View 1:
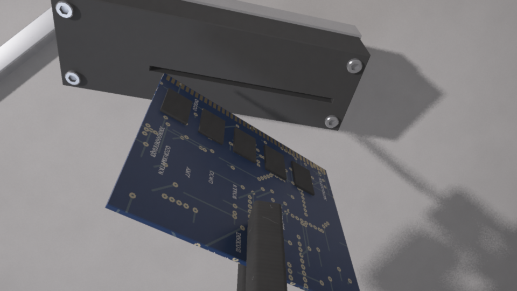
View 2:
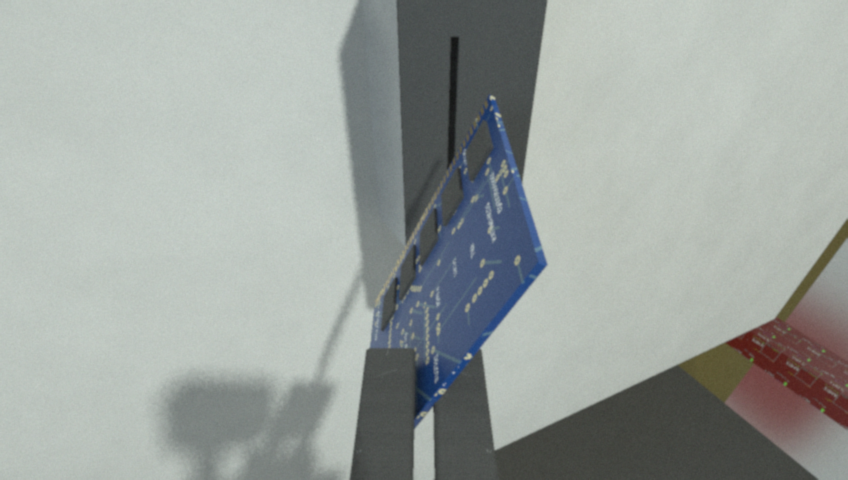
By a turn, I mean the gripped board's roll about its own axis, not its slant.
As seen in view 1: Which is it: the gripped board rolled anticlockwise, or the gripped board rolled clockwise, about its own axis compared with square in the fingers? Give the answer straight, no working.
clockwise
